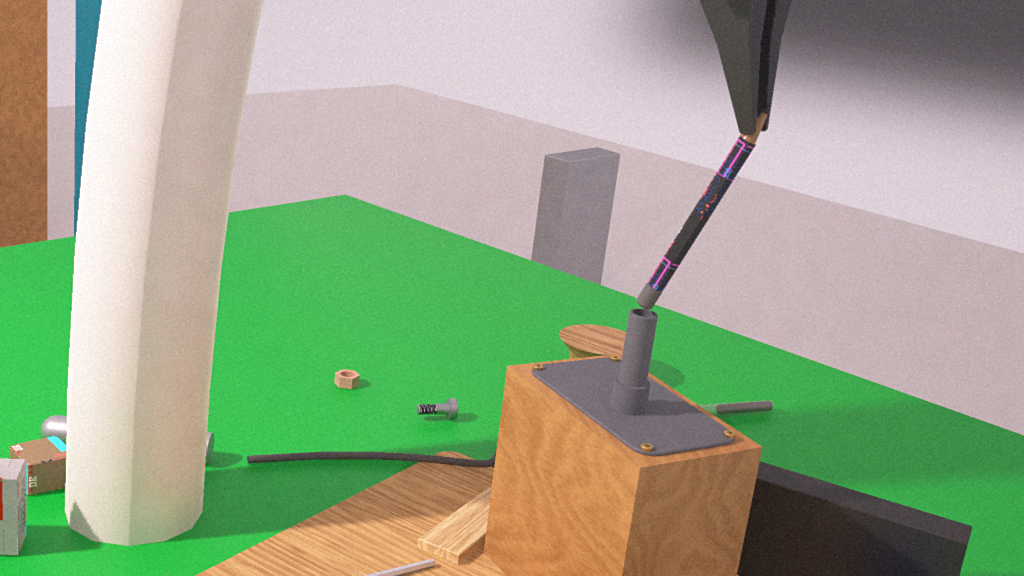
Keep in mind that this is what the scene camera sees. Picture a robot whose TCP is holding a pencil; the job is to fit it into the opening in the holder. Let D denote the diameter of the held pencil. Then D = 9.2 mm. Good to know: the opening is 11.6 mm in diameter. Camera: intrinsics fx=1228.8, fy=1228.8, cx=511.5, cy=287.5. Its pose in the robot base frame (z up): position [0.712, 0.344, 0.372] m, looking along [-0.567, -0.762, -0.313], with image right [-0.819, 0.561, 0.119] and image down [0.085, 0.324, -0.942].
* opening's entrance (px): [643, 313]
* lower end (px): [643, 305]
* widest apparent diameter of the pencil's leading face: 14 px
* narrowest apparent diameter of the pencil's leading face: 5 px
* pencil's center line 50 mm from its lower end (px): [694, 223]
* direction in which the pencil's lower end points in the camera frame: [-0.47, 0.81, 0.36]
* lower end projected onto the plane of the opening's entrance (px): [642, 312]
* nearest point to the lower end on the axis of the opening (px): [644, 306]
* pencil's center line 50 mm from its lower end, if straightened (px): [658, 210]
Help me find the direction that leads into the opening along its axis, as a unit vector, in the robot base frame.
[0.00, 0.00, -1.00]
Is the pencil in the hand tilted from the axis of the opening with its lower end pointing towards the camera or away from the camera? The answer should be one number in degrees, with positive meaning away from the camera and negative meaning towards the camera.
2
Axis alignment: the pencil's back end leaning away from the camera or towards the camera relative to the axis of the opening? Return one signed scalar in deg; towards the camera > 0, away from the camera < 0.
2
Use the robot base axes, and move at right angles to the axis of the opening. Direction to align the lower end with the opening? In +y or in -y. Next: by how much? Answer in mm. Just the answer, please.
+y, 1.0 mm
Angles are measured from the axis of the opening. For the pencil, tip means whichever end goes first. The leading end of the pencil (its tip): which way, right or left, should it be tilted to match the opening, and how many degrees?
Right, 22°
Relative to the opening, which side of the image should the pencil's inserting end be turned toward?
Right
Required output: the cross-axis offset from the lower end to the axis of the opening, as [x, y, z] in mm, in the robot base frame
[-0.1, 1.0, 0.0]
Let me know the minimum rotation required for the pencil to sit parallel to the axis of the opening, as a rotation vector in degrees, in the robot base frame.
[16, 14, 0]
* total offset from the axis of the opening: 1.0 mm
